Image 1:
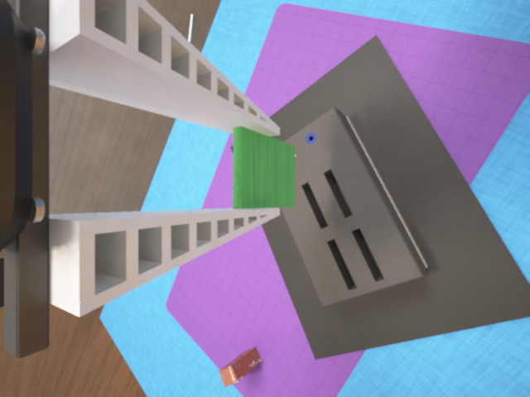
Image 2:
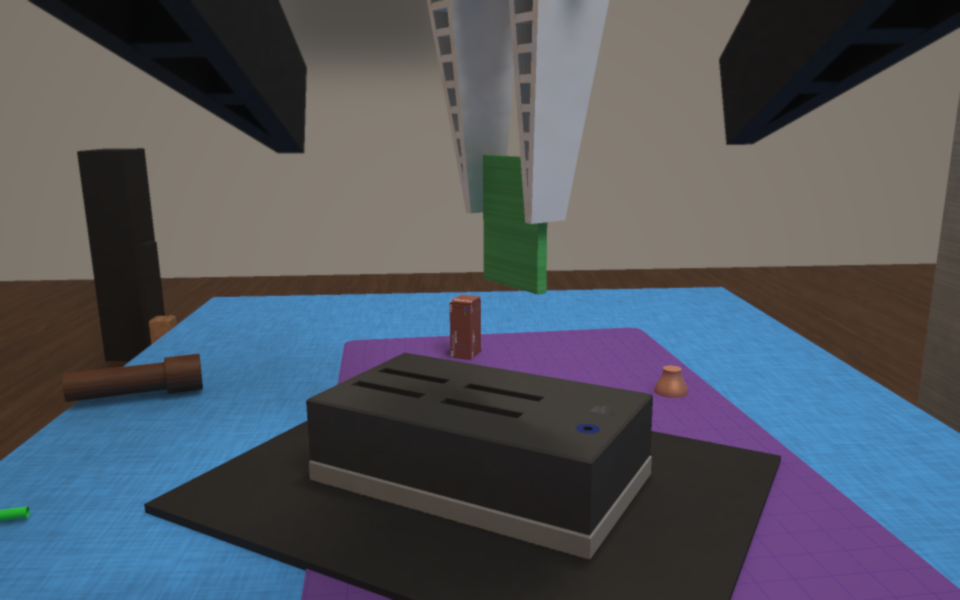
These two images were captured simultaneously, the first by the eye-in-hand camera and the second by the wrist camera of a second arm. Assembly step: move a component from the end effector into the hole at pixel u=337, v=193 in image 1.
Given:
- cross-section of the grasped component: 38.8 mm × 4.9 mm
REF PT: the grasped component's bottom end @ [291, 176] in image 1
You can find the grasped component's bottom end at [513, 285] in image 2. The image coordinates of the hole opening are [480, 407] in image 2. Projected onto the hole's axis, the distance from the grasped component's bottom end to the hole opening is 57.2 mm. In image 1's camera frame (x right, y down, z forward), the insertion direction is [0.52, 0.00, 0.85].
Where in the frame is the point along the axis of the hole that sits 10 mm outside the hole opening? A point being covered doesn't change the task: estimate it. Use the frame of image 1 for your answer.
[333, 193]

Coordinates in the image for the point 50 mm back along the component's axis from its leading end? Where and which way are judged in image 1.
[244, 168]

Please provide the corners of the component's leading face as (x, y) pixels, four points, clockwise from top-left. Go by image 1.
[288, 147], [295, 146], [294, 206], [288, 206]

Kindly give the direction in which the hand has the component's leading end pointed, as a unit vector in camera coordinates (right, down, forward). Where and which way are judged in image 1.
[0.52, 0.00, 0.85]

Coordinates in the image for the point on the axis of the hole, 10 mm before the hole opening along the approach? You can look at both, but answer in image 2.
[480, 386]

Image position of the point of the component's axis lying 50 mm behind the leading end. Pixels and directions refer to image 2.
[513, 170]

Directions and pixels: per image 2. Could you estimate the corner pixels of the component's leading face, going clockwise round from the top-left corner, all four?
[483, 278], [492, 277], [546, 293], [537, 294]

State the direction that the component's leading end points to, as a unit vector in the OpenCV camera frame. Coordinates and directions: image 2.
[0.01, 0.97, 0.24]

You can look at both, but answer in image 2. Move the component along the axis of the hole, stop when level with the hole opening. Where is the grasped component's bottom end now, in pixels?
[513, 408]

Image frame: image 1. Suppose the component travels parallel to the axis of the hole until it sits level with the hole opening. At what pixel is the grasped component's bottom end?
[323, 181]

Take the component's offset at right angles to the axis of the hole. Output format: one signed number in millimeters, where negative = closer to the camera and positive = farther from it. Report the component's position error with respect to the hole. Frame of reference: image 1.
13

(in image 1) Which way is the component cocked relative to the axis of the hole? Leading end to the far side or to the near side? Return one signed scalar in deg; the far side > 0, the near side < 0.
0.0

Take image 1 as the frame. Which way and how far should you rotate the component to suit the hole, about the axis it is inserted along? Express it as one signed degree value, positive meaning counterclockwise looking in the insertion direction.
+26.3°

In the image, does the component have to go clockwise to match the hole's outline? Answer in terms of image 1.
No.
